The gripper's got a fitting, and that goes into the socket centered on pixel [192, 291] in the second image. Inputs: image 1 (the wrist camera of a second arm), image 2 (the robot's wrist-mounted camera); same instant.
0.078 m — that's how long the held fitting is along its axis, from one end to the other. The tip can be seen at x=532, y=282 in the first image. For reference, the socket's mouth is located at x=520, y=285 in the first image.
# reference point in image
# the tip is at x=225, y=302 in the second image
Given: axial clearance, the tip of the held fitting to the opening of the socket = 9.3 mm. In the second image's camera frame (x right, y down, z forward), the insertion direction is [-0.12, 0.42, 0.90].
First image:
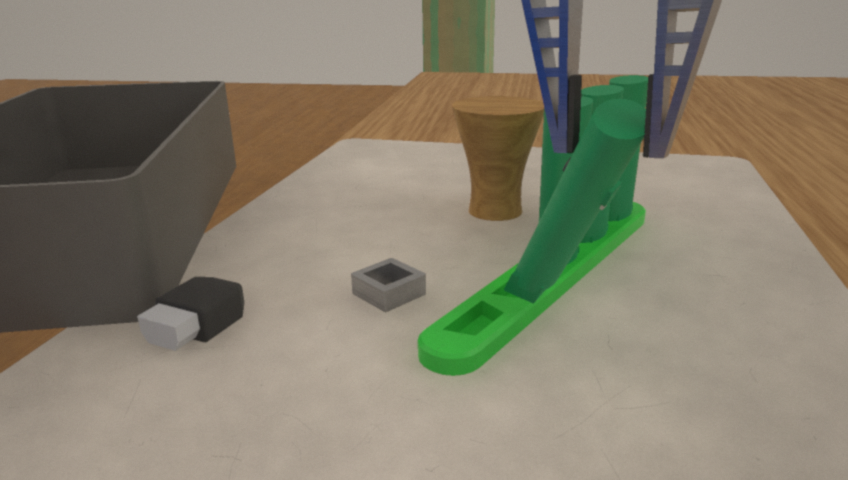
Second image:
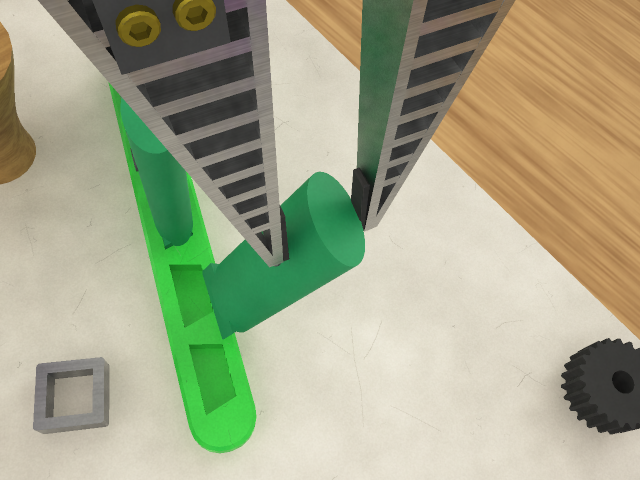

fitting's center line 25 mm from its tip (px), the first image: x=556, y=237
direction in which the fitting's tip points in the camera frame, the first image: [-0.25, 0.71, 0.66]
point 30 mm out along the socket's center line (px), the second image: x=185, y=262
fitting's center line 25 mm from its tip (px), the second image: x=254, y=280
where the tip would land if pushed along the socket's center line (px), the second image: x=226, y=310
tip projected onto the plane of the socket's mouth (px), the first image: x=530, y=303
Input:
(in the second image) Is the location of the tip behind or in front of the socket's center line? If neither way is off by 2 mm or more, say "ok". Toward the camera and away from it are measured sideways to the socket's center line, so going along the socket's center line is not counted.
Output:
in front
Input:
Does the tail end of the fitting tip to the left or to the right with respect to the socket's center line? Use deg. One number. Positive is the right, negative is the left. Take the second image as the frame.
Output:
+25
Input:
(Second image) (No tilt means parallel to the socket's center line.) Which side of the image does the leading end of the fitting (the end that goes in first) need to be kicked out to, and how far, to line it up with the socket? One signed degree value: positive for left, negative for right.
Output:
-25°
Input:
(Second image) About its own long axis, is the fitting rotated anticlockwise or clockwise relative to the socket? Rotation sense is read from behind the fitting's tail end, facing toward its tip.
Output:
anticlockwise
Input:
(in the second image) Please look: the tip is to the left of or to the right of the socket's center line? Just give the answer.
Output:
right
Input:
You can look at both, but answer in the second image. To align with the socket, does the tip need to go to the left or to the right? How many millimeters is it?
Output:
left, 12.1 mm
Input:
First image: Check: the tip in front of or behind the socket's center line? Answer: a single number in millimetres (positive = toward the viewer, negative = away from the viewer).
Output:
+15.2
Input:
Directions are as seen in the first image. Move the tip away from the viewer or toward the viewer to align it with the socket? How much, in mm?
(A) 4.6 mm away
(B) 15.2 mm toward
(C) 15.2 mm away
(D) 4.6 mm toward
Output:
C
